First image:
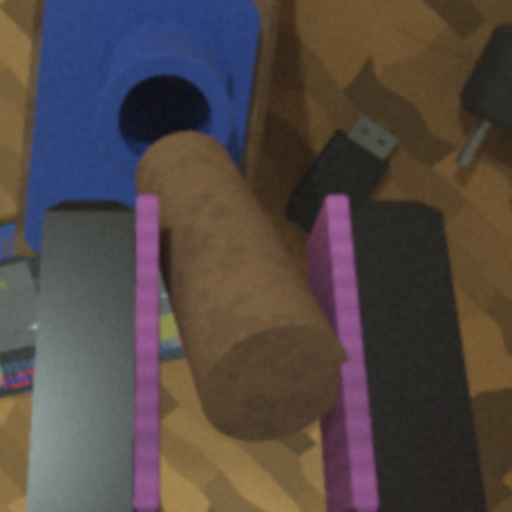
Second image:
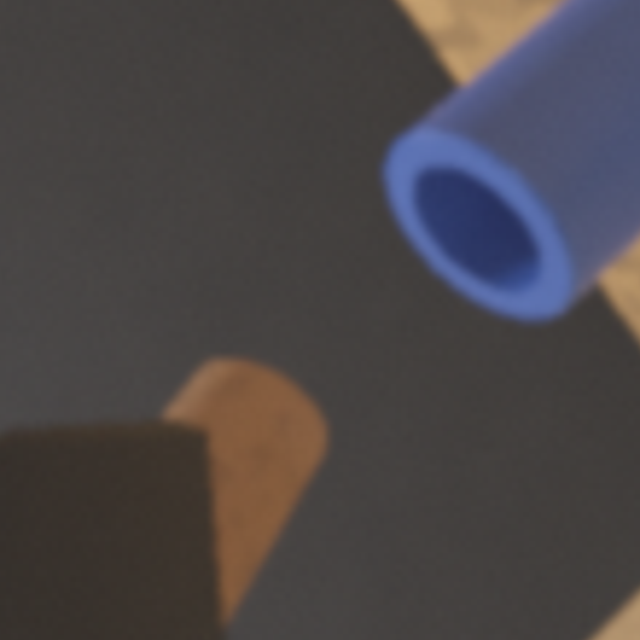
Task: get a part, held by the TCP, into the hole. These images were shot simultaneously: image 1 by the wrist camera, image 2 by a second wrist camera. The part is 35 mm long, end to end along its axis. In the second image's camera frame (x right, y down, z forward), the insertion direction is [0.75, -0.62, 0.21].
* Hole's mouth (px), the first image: (165, 120)
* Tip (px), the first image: (182, 173)
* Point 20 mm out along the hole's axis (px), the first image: (166, 158)
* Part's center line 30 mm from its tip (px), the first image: (260, 349)
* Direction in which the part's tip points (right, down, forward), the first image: [-0.21, -0.47, 0.86]
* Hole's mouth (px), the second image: (474, 229)
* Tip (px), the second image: (259, 414)
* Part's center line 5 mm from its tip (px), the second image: (229, 457)
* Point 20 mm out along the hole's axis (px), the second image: (309, 377)
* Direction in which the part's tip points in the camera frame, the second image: [0.56, -0.66, 0.50]
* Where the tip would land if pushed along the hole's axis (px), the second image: (479, 218)
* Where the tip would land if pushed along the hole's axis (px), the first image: (178, 121)
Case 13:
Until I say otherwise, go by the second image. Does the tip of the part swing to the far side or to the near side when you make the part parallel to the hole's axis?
Near side
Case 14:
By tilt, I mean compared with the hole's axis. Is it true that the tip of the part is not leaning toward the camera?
Yes
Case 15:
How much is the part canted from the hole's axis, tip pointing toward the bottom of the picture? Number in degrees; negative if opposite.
-11
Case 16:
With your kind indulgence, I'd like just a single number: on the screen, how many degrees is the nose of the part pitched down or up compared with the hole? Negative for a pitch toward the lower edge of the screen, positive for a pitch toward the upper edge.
+11°
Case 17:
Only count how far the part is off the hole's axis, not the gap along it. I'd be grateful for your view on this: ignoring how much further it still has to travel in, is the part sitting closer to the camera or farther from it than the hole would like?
closer
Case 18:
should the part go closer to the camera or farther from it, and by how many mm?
farther from the camera, 2 mm
